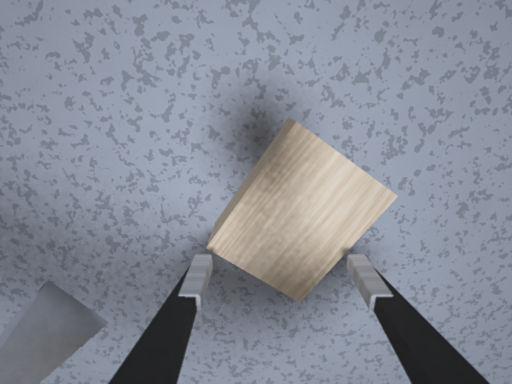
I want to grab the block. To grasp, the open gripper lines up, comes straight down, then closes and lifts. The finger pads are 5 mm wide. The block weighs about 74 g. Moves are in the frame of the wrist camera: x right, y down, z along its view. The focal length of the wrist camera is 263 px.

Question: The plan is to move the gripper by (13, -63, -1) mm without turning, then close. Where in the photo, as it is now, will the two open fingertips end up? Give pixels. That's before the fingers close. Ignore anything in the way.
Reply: (239, 125) and (374, 124)

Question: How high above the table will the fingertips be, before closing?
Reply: 18 mm

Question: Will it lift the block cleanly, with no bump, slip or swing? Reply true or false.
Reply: false

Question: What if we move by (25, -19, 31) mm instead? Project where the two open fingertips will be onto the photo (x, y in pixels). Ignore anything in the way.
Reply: (264, 215) and (371, 214)

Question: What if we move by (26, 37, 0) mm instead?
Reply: (269, 339) and (403, 340)
